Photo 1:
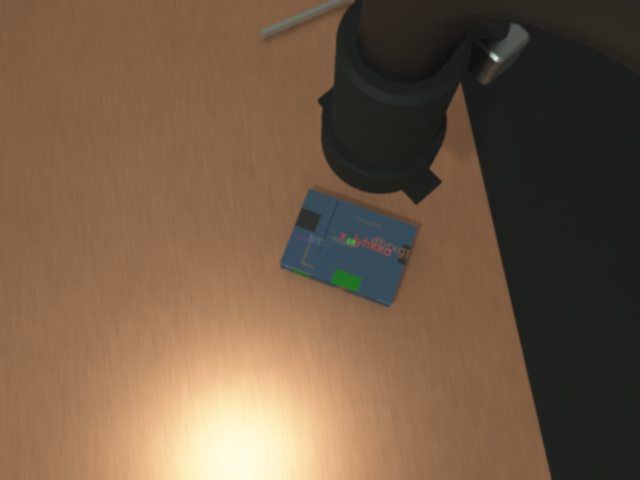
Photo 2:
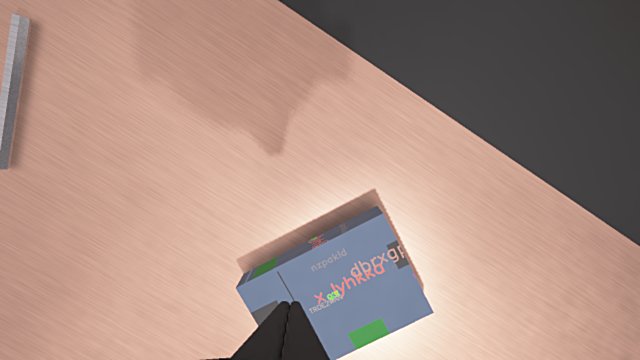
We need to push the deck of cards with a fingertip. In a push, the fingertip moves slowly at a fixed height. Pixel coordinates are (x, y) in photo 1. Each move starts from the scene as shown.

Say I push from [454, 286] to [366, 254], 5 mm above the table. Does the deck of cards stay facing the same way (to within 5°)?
Yes

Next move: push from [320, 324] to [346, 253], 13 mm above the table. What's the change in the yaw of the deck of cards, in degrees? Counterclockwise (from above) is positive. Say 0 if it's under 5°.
0

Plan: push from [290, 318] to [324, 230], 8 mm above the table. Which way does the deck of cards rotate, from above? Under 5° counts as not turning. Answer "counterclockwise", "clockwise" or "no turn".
clockwise

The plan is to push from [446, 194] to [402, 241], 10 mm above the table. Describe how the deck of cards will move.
It slides, and turns clockwise by about 10° (seen from above).

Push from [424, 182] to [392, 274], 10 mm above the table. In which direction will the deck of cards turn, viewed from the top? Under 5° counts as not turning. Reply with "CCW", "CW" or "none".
CW

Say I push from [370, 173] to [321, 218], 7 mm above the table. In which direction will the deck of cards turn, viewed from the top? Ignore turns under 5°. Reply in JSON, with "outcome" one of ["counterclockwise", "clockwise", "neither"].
{"outcome": "counterclockwise"}
